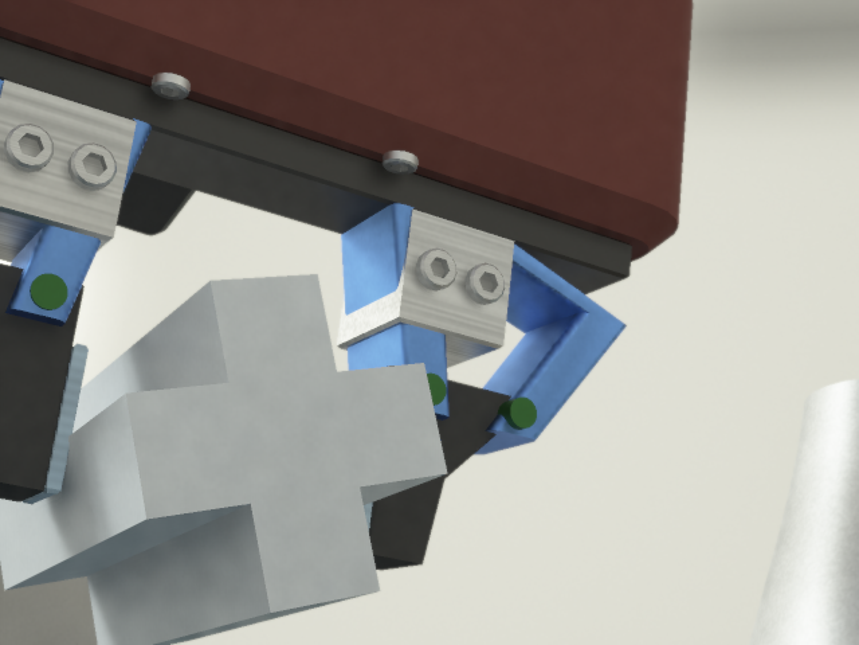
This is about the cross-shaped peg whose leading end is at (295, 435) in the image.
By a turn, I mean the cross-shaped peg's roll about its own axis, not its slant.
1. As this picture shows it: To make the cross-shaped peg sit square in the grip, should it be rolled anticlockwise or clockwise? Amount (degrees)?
clockwise, 19°
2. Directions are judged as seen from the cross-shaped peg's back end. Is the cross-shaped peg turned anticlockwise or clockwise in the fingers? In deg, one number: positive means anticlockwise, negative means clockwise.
-19
